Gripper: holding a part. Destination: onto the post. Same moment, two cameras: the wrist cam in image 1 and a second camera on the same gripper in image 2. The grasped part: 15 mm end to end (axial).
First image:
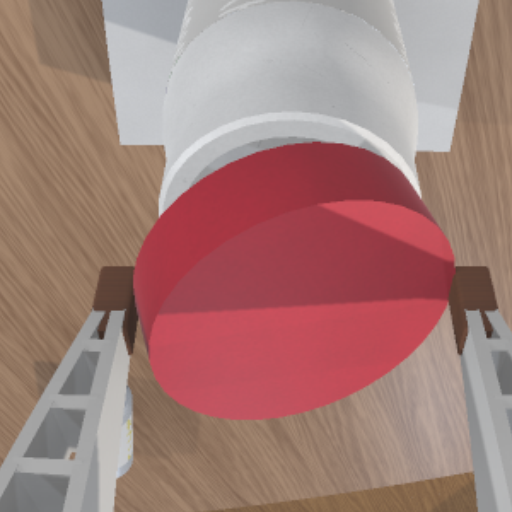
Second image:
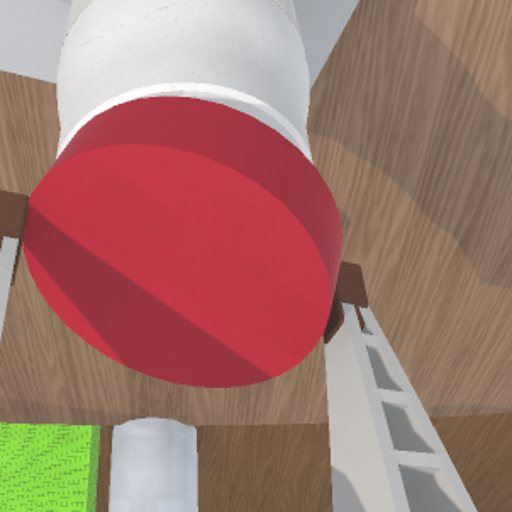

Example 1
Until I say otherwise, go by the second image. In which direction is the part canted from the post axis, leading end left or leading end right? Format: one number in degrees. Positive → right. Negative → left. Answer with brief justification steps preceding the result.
Leading end at x=193, y=227
10 mm back along its center line: x=178, y=261
If it were straight, that would be at x=194, y=267
The difference has a component of 16.0 px left
At about 5.52 px/mm, that's 16.0 / 5.52 = 2.9 mm
Its rear end leans asin(2.9 / 10) = 17° that way, so its leading end points right
Answer: +17

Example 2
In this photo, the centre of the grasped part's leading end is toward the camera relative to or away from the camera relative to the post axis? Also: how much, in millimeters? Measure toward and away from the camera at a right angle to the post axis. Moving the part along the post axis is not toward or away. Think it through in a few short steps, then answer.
The second image: leading end at x=193, y=227, post at x=183, y=192
The first image: leading end at x=282, y=264, post at x=290, y=225
Let g be the gap along the axis, d the offset away from the second image's camera, and s the offset to the right in the second image
s ≈ 1.8 mm
In the second image it looks 6.5 mm out along the axis: 0.7 g + 0.72 d - 0.01 s = 6.5
In the first image it looks 7.4 mm out along the axis: 0.68 g - 0.7 d + 0.23 s = 7.4
Solving: g = 9.8 mm, d = -0.5 mm
Answer: toward, 0.5 mm

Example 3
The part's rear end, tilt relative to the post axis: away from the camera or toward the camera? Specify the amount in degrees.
toward, 7°
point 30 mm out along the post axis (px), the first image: x=290, y=345
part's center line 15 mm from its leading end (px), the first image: x=308, y=323
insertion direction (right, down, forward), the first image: [0.00, -0.73, 0.69]
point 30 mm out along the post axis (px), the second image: x=184, y=313
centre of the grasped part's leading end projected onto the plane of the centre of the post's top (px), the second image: x=192, y=191
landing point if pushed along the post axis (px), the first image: x=282, y=228

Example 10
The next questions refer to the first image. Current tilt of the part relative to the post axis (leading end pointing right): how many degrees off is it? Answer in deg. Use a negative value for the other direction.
-18

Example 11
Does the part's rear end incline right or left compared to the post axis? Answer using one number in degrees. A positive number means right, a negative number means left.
+18
